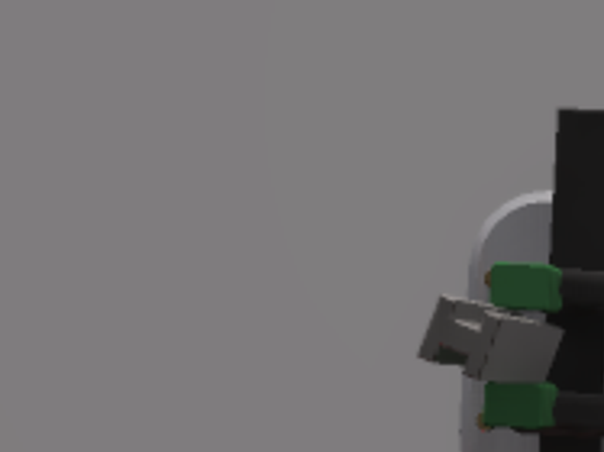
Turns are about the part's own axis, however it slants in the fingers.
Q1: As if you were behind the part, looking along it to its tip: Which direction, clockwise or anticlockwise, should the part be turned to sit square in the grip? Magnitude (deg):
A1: Clockwise, 18°
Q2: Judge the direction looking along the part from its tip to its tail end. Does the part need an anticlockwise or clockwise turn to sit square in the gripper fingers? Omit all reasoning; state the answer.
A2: Anticlockwise
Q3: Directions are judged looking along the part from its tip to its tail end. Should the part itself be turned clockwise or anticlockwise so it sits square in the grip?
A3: Anticlockwise
